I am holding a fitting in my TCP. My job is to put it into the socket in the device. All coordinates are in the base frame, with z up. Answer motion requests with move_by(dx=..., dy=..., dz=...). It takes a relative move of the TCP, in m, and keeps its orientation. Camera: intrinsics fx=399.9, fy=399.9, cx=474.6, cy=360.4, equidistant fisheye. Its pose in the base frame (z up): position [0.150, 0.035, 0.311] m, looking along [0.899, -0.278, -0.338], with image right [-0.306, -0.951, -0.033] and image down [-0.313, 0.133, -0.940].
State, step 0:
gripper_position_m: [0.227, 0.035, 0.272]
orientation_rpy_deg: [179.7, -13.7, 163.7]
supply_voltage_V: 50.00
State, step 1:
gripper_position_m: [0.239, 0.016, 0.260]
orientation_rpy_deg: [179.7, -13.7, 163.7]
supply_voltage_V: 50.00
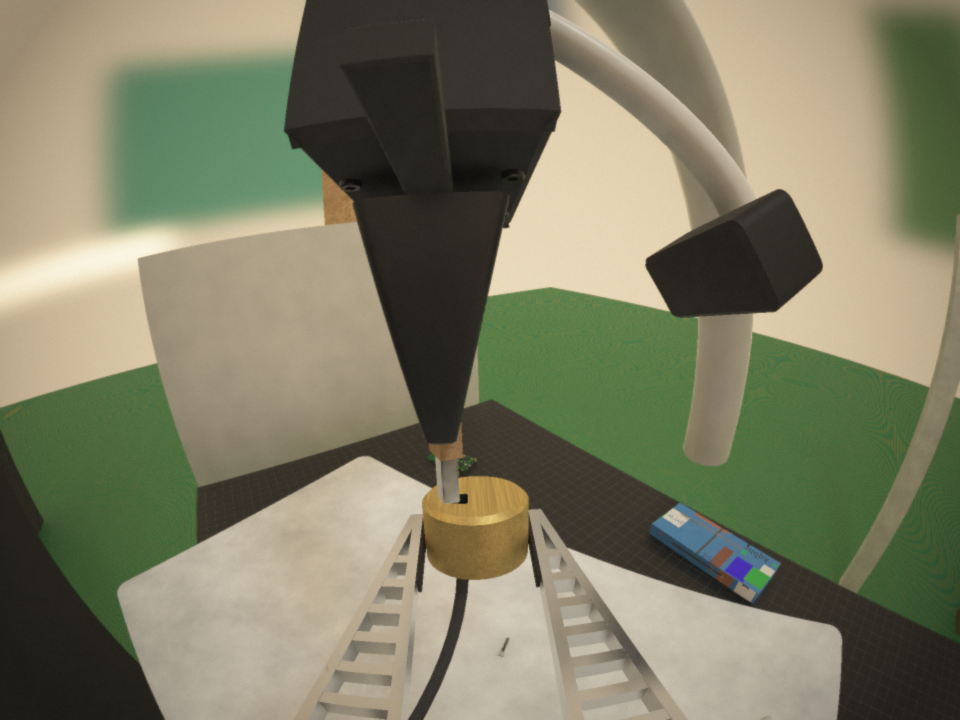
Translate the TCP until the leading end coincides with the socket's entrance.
move_by(dx=0.012, dy=-0.006, dz=-0.011)

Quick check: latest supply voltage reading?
50.00 V
